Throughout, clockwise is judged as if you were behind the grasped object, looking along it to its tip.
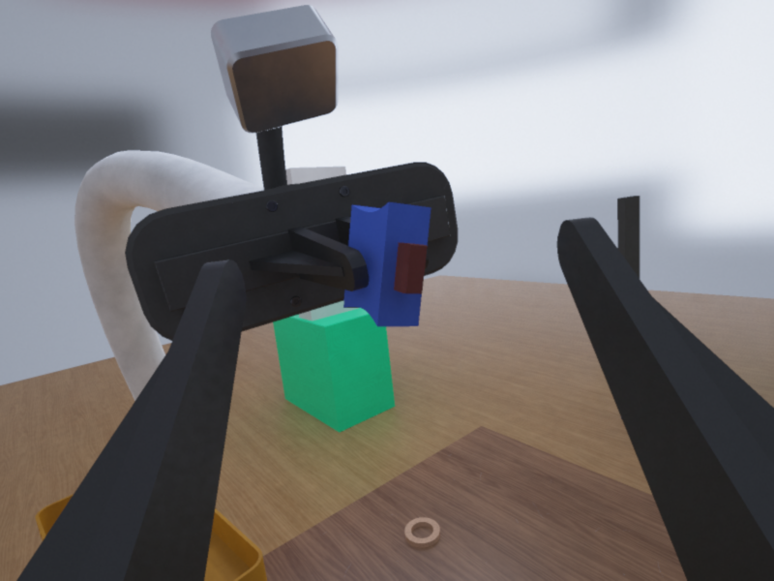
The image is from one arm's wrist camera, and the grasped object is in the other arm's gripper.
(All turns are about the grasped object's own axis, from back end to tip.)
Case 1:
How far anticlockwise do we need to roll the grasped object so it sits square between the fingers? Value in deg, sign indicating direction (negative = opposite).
-18

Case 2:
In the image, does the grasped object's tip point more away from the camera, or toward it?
Toward
